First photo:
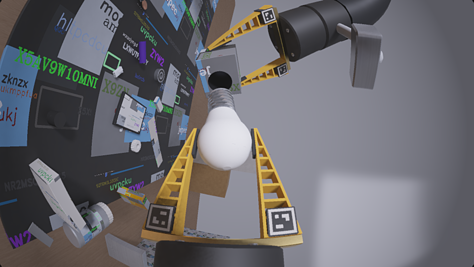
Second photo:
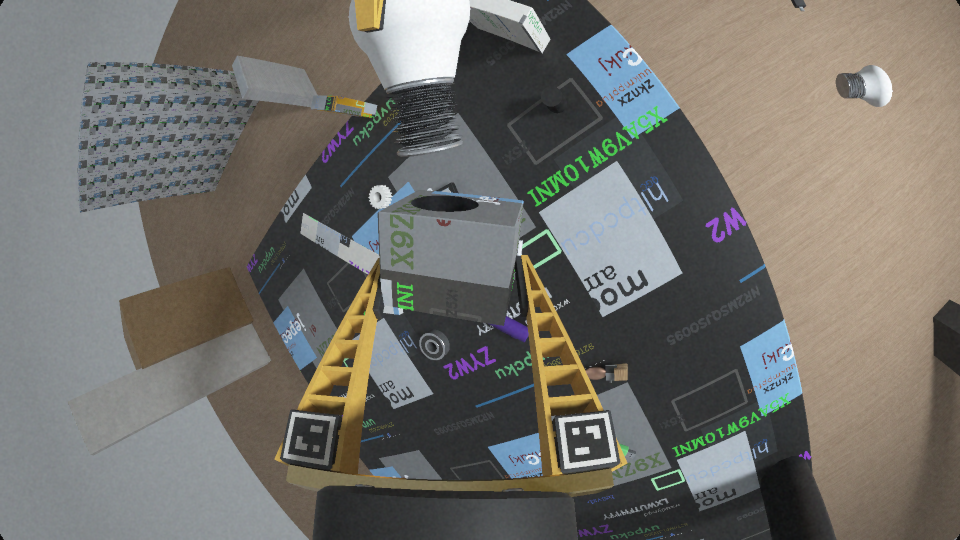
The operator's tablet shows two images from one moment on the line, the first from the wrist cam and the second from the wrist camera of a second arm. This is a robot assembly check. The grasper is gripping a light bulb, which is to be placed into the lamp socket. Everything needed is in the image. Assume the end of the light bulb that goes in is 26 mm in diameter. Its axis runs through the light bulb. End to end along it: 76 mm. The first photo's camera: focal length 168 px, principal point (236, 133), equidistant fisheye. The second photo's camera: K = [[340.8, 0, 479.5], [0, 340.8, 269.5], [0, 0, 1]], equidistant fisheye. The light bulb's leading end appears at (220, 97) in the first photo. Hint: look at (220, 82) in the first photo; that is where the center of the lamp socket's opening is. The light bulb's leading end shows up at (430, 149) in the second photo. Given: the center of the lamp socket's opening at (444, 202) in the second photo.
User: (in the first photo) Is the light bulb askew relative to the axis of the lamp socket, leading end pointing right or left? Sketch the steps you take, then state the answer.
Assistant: Leading end at (220, 97)
50 mm back along its center line: (224, 139)
If it were straight, that would be at (216, 133)
The difference has a component of 9.0 px right
At about 1.25 px/mm, that's 9.0 / 1.25 = 7.2 mm
Its tail end leans asin(7.2 / 50) = 8° that way, so its leading end points left
Answer: Left
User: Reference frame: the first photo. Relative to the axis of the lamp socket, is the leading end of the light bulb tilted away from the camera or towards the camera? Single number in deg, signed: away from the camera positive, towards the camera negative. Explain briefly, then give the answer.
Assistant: If it were straight, the light bulb would be seen about 34° from end-on
It's seen about 43° from end-on
Its tail end leans 43 - 34 = 9° away from the camera, so its leading end points towards the camera
Answer: -9
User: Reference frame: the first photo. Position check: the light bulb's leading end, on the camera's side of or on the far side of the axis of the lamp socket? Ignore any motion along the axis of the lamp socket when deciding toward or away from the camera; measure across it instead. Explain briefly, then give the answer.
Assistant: The first photo: leading end at (220, 97), lamp socket at (220, 82)
The second photo: leading end at (430, 149), lamp socket at (444, 202)
Let g be the gap along the axis, d the offset away from the first photo's camera, and s the offset to the right in the first photo
s ≈ 2.8 mm
In the first photo it looks 15.0 mm out along the axis: 0.48 g + 0.88 d - 0.01 s = 15.0
In the second photo it looks 20.0 mm out along the axis: 0.97 g + 0.13 d - 0.2 s = 20.0
Solving: g = 20.4 mm, d = 6.0 mm
Answer: Far side
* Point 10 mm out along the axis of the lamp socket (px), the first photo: (219, 86)
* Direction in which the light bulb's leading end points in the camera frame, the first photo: [-0.12, -0.82, 0.56]
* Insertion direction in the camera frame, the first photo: [0.00, -0.72, 0.69]
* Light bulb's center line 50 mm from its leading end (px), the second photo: (410, 22)
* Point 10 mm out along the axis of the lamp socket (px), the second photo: (446, 177)
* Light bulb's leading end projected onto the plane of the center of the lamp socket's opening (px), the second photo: (428, 201)
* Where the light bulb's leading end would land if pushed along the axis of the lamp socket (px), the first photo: (221, 87)
